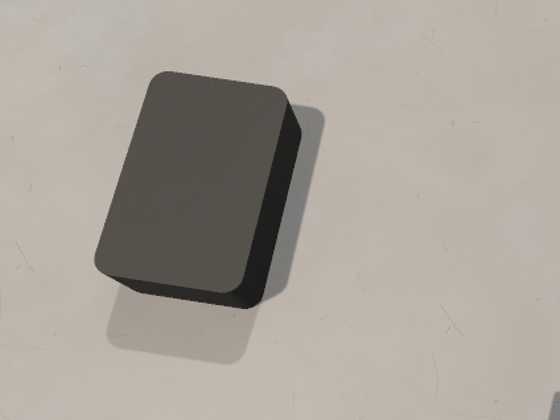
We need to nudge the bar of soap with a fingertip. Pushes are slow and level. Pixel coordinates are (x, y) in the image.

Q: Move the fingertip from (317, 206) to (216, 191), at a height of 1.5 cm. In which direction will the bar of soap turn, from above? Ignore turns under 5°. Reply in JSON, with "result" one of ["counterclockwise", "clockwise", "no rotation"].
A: {"result": "no rotation"}
